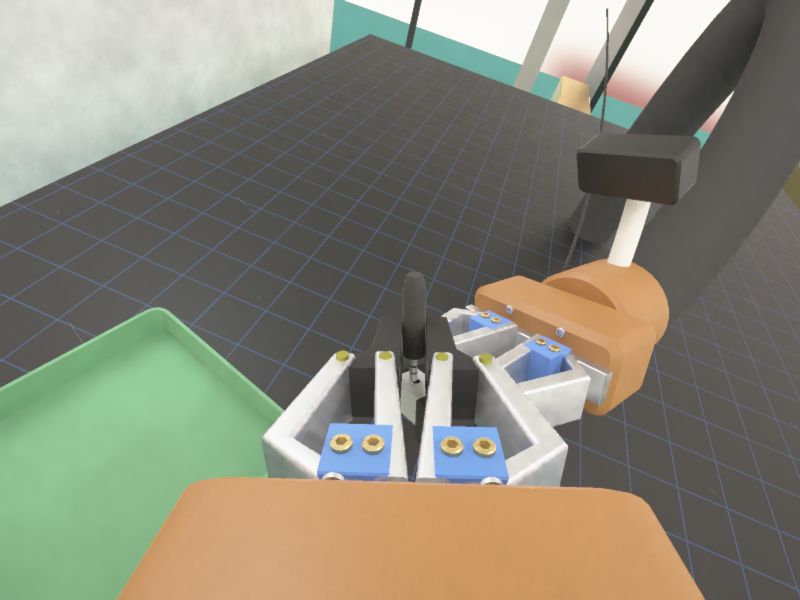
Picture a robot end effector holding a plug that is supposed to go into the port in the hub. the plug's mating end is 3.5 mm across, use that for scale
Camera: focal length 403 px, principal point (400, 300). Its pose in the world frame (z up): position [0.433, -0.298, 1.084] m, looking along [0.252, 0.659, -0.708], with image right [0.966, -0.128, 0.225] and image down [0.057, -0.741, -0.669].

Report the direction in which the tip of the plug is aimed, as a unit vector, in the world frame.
[0.16, -0.40, -0.90]
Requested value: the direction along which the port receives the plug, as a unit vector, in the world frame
[0.09, -0.43, -0.90]
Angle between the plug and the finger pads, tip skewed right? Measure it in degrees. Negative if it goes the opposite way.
0
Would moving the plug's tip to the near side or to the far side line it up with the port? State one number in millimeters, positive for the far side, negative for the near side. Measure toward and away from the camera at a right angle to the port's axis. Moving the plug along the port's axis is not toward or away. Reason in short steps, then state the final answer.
Tip at (413, 380), port at (415, 381)
Gap along the axis ≈ 0.2 mm
Pushed straight in, it lands at (413, 380)
Its miss has a component of 0.5 px to the far side
Scale that way ≈ 1.23 px/mm
Offset = 0.5 / 1.23 = 0.4 mm
Answer: -0.4
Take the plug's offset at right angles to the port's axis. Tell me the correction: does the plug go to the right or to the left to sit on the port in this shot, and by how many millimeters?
To the right, 1.1 millimeters
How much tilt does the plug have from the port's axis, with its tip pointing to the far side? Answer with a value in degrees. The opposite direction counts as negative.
3
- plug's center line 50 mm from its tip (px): (414, 277)
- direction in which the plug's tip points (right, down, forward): [0.00, 0.91, 0.42]
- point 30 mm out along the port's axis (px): (421, 321)
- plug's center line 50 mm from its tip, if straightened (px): (422, 275)
